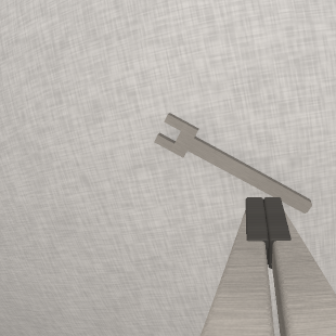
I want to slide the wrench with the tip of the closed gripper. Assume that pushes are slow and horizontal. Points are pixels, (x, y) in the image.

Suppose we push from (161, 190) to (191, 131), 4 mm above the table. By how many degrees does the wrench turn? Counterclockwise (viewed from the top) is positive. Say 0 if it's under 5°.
-21
